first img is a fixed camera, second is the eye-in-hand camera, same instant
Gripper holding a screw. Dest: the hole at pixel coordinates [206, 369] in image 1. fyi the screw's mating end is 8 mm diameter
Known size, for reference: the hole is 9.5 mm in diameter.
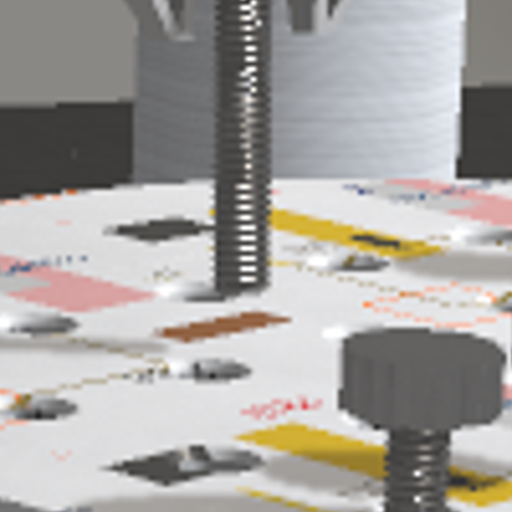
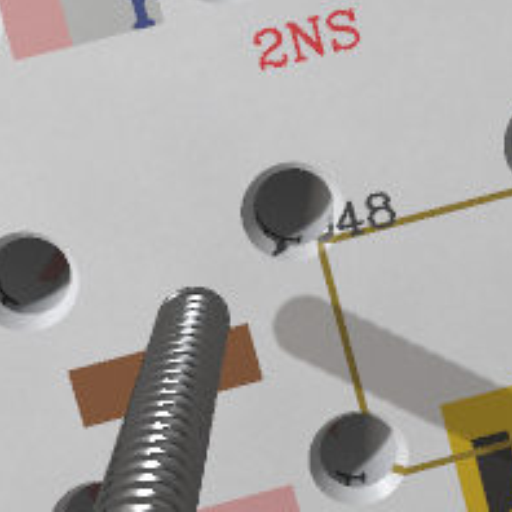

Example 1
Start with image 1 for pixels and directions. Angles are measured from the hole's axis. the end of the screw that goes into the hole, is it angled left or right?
right

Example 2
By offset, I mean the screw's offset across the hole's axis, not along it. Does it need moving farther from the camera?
No.

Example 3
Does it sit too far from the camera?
Yes.

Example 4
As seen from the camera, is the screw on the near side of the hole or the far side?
far

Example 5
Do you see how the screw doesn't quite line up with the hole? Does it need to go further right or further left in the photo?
It needs to go further left.
